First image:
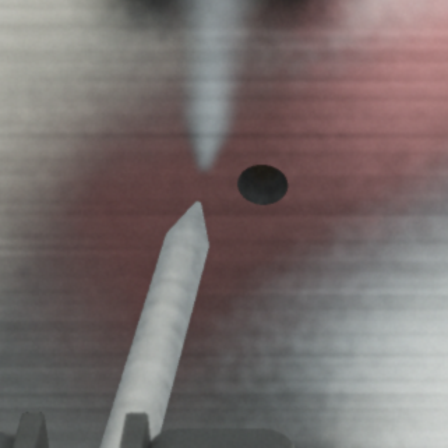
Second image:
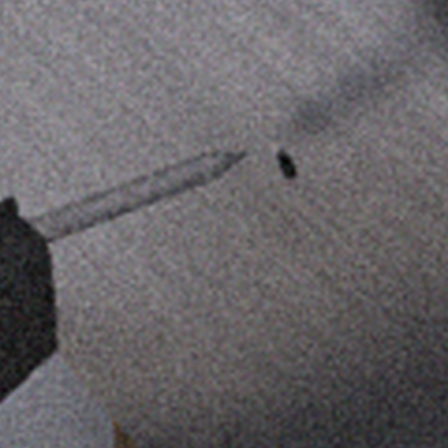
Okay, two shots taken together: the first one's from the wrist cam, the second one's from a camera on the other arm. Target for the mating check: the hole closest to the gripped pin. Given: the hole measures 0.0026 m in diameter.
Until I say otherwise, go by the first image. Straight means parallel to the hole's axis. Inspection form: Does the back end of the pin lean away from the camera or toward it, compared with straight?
The back end leans 3.5° toward the camera.
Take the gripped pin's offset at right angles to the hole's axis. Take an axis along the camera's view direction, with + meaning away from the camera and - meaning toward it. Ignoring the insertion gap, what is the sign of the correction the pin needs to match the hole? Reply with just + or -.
-
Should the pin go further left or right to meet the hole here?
right
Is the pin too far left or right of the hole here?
left
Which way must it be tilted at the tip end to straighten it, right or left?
left
